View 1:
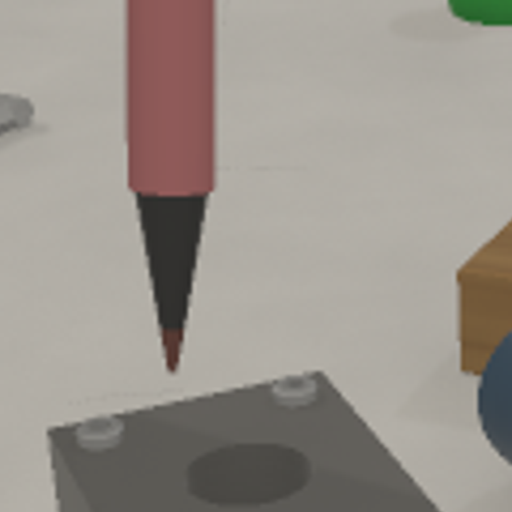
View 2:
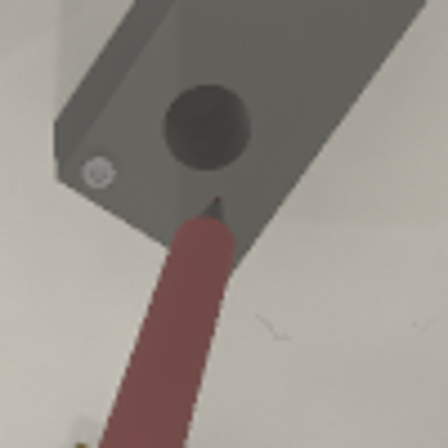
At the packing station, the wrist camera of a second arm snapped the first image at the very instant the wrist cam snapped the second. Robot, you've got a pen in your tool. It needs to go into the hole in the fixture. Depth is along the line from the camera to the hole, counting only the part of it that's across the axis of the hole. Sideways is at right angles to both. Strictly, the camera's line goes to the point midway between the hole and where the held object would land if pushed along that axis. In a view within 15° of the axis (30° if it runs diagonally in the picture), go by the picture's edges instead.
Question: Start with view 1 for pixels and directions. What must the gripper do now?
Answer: Tilt the pen's back end 5 degrees left and 11 degrees closer to the camera, pivoting on its leading end. Move the pen 7.8 mm right and 5.8 mm closer to the camera. Then slide it straight in.
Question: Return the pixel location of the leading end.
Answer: (172, 372)
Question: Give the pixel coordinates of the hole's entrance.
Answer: (248, 473)
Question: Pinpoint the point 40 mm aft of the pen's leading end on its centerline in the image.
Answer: (170, 35)
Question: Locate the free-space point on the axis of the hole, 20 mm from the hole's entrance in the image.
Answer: (234, 323)
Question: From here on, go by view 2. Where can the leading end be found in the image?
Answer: (218, 199)
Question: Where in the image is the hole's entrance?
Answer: (207, 128)
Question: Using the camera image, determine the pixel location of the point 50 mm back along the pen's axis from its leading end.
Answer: (182, 315)
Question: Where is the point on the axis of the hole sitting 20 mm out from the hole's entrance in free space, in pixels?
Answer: (219, 157)
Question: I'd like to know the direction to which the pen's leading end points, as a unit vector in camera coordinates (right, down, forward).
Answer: [0.17, -0.37, 0.91]
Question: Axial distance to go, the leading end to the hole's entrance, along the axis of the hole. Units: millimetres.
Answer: 11.6 mm
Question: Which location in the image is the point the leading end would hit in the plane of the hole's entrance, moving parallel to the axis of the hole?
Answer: (211, 180)
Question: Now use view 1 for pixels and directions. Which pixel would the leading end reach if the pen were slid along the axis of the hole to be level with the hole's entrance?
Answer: (181, 457)
